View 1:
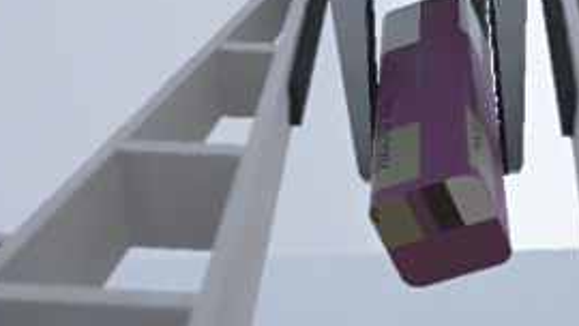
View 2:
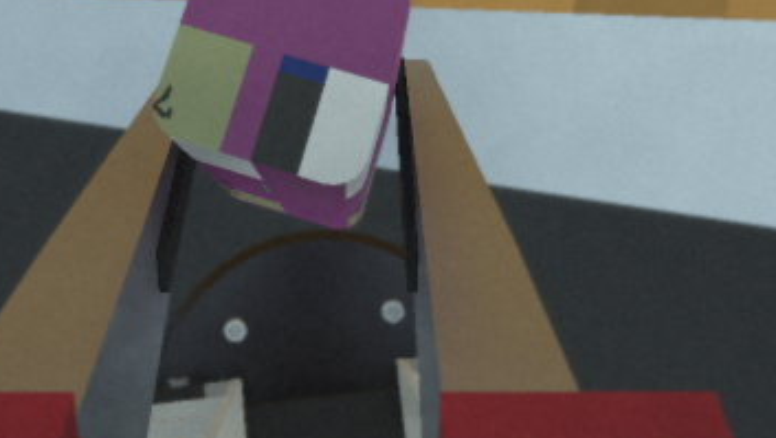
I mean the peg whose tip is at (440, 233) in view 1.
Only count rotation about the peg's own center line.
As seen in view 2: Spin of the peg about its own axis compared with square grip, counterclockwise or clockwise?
Clockwise
